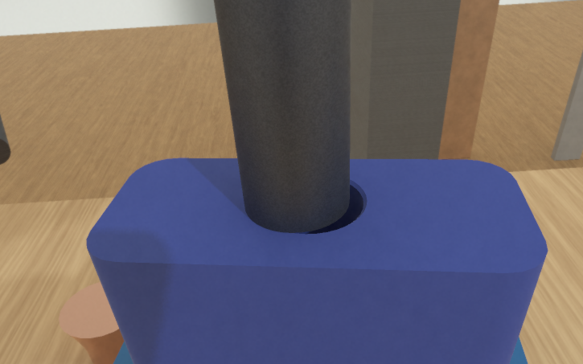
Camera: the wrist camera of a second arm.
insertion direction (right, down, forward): [0.05, 0.79, 0.61]
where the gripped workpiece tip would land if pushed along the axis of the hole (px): (296, 202)
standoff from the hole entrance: 0.0 cm
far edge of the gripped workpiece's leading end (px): (296, 174)

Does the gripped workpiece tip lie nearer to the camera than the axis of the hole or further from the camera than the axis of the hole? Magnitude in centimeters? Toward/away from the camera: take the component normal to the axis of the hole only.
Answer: 0.1 cm nearer
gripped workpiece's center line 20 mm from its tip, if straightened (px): (292, 120)
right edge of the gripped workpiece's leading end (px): (349, 198)
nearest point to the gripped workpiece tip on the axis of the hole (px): (310, 199)
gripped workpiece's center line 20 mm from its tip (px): (291, 120)
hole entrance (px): (310, 200)
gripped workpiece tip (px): (296, 201)
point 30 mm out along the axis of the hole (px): (305, 72)
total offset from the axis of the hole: 0.3 cm
